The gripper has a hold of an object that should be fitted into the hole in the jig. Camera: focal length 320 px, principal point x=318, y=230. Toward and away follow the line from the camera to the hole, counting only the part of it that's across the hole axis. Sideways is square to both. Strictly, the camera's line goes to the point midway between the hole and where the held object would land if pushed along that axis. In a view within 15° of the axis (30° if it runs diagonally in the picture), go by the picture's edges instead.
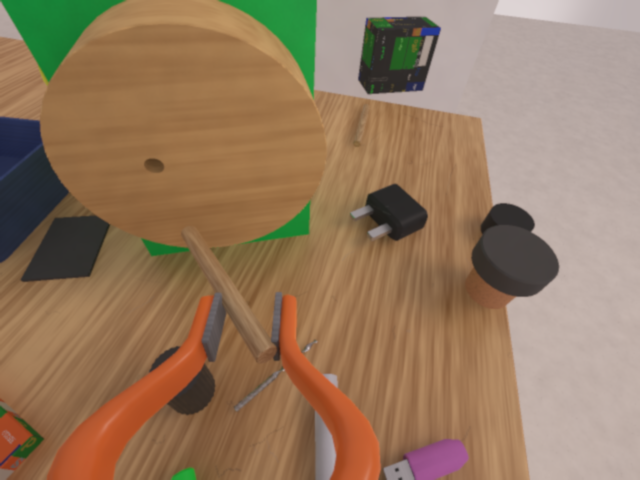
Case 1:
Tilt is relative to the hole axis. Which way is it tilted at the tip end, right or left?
left

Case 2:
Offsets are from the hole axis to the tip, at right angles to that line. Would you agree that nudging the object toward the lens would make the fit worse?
No

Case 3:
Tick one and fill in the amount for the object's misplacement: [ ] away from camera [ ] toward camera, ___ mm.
Away from camera, 26 mm

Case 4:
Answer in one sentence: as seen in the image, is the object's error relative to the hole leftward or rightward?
Its error is rightward.

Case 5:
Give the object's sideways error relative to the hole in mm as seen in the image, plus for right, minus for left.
+17 mm

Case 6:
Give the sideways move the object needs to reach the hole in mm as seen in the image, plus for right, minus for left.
-17 mm

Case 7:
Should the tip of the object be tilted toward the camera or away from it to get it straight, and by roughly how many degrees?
Toward the camera, 18.5°

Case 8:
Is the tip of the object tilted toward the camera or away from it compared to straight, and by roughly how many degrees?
Away from the camera, 18.5°
